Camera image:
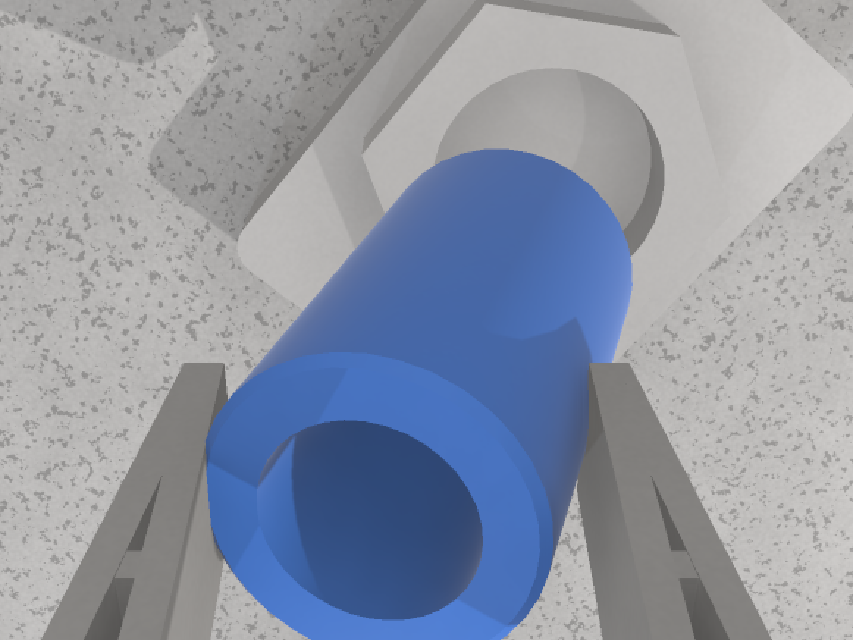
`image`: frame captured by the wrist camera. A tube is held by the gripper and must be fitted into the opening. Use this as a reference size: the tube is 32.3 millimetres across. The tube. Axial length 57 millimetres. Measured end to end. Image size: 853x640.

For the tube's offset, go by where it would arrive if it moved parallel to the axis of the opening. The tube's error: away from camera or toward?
Away from the camera.
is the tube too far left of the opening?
yes
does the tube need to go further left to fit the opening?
no
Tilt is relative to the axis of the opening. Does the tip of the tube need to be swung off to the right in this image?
No.
